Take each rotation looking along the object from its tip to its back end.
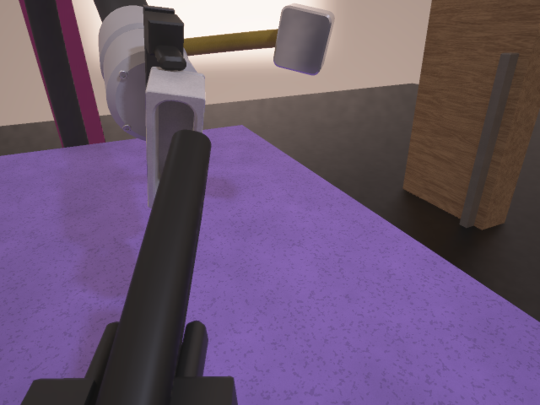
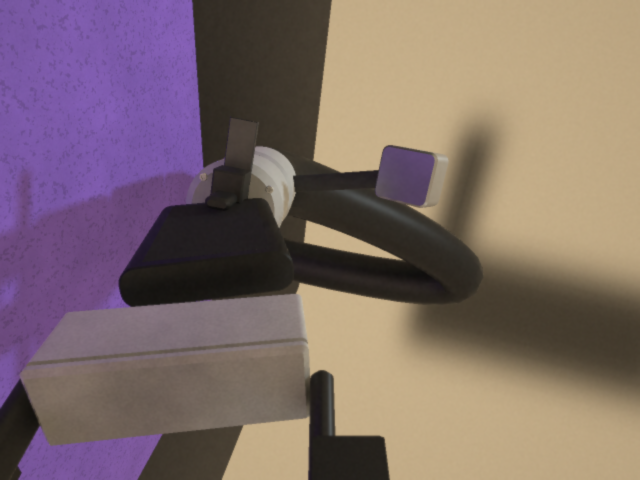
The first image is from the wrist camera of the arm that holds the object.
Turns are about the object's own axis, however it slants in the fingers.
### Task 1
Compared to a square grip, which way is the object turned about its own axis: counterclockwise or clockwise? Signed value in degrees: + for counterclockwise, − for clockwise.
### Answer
14
